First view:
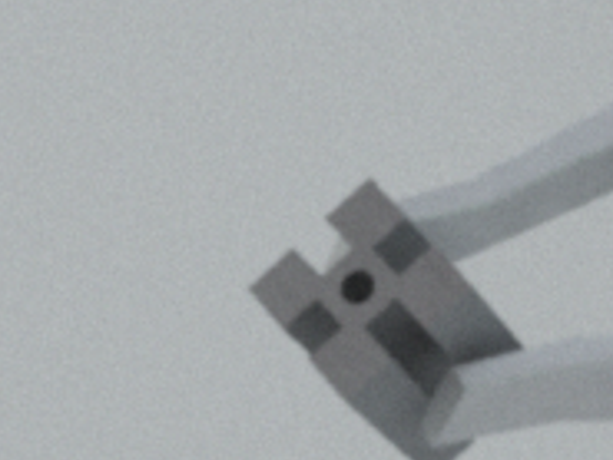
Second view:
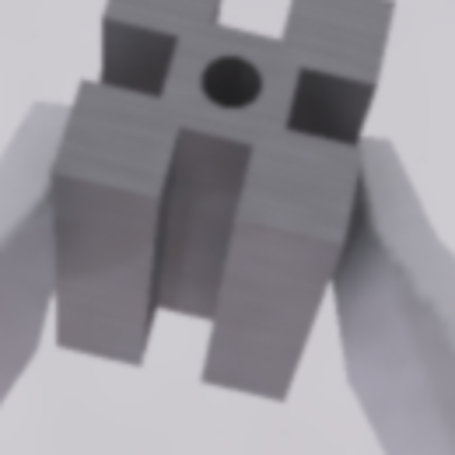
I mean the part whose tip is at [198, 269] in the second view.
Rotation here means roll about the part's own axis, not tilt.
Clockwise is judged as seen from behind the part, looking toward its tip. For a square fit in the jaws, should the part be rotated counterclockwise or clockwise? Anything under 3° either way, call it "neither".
Counterclockwise
